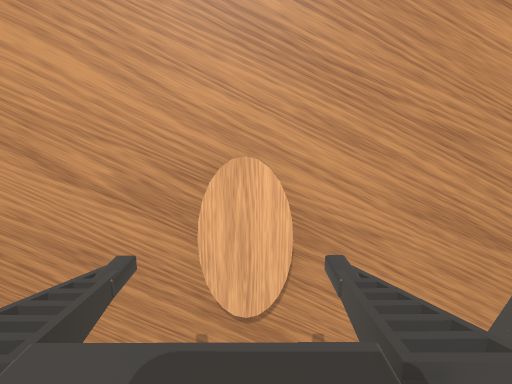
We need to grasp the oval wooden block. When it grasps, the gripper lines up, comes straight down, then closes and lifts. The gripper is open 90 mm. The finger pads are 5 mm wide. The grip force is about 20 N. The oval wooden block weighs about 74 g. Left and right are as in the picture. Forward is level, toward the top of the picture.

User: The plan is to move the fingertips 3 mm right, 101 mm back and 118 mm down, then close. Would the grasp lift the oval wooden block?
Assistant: No

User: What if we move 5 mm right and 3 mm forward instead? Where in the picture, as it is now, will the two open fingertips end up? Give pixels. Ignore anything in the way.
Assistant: [147, 256] and [335, 256]

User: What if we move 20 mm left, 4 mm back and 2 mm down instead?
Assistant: [97, 268] and [282, 268]

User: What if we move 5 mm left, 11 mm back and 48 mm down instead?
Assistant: [156, 248] and [299, 248]

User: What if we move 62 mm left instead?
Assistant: [5, 263] and [195, 263]

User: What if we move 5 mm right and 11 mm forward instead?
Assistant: [145, 240] and [335, 240]

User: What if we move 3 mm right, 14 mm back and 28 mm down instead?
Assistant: [161, 266] and [318, 266]

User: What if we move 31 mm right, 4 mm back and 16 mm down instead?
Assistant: [207, 257] and [376, 257]

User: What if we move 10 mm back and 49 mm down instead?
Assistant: [164, 247] and [307, 247]
